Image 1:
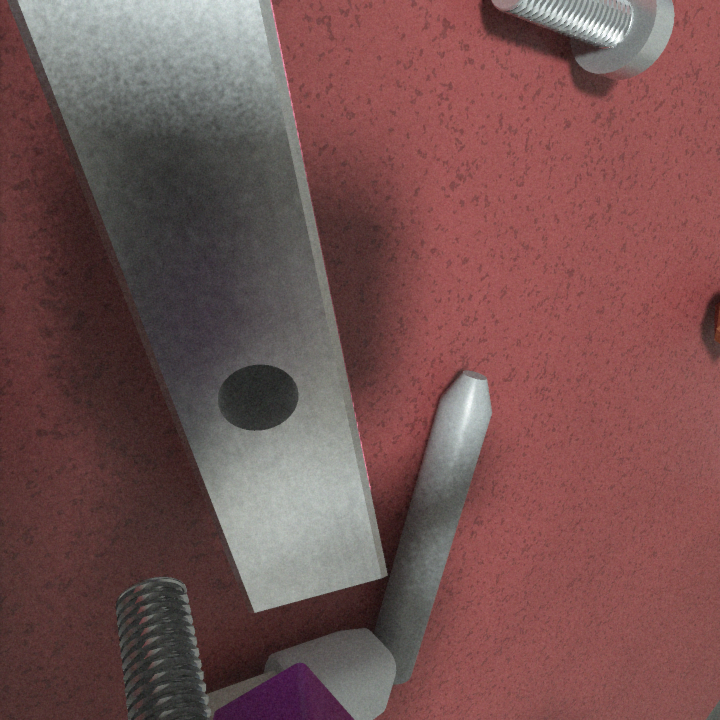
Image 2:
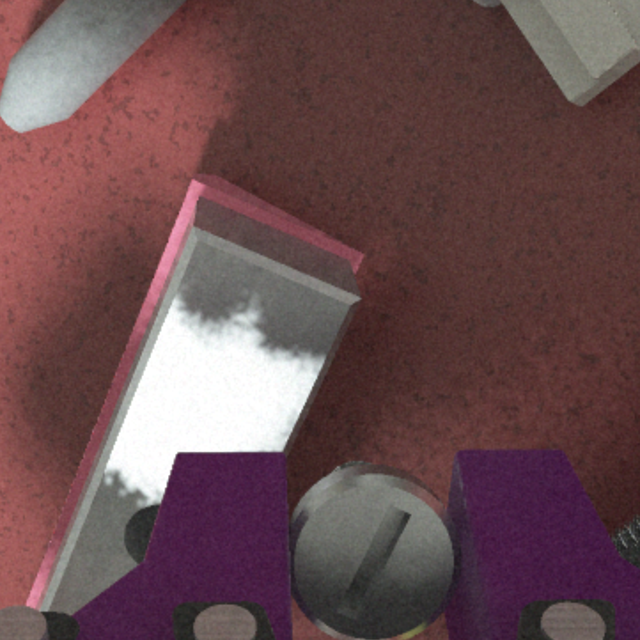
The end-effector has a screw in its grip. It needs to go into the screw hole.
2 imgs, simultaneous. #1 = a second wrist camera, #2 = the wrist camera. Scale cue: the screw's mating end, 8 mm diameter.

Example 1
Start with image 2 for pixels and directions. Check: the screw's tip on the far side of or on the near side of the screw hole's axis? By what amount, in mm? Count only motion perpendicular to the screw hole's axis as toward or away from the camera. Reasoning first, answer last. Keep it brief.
Image 2: tip at (357, 494), screw hole at (161, 538)
Image 1: tip at (151, 596), screw hole at (258, 398)
Let g be the gap along the axis, d the offset away from image 2's camera, and s the offset to the right in image 2
s ≈ 22.6 mm
In image 2 it looks -8.0 mm out along the axis: 0.44 g + 0.88 d - 0.16 s = -8.0
In image 1 it looks 20.4 mm out along the axis: 0.57 g - 0.7 d + 0.42 s = 20.4
Solving: g = 8.1 mm, d = -9.0 mm
=> Near side, 9.0 mm
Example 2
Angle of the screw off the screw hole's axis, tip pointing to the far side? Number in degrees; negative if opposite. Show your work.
If it were straight, the screw would be seen about 24° from end-on
It's seen about 11° from end-on
Its tail end leans 24 - 11 = 13° to the near side, so its tip points to the far side
=> 13
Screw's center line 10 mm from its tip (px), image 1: (164, 680)
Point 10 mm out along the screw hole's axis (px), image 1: (266, 456)
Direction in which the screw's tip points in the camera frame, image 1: [-0.34, -0.63, 0.69]
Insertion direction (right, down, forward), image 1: [-0.20, -0.52, 0.83]
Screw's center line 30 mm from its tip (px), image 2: (372, 559)
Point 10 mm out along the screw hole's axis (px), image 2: (155, 577)
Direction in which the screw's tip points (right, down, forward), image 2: [0.04, -0.22, 0.97]
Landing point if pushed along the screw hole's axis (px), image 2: (351, 467)
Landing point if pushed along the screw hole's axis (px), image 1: (154, 543)
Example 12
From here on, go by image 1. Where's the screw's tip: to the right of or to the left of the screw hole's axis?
Left
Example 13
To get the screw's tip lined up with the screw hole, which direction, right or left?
Right
